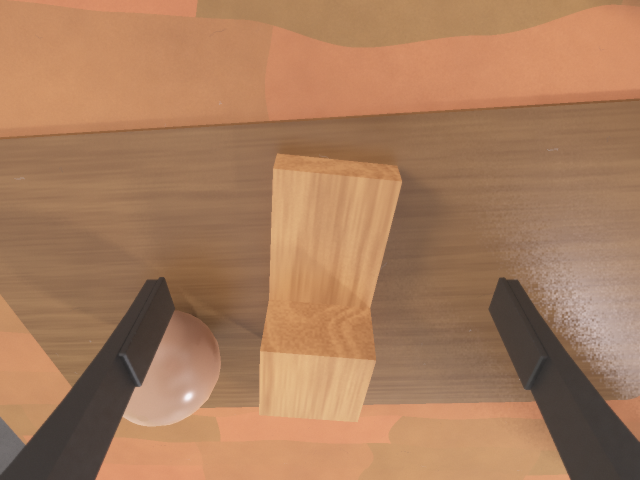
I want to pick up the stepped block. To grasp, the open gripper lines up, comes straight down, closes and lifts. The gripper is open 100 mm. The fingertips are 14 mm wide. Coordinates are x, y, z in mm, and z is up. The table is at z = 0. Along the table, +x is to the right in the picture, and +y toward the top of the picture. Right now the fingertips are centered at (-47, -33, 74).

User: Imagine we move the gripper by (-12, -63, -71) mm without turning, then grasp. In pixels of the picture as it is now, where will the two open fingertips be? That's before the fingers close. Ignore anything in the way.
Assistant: (216, 284) and (396, 284)

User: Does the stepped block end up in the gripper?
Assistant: Yes.

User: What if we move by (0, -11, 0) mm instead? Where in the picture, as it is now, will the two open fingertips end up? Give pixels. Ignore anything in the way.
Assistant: (178, 317) and (483, 318)

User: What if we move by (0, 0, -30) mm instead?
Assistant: (197, 236) and (465, 235)

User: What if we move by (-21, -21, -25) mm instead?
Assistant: (151, 287) and (403, 287)

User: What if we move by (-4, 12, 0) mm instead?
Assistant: (147, 262) and (490, 262)
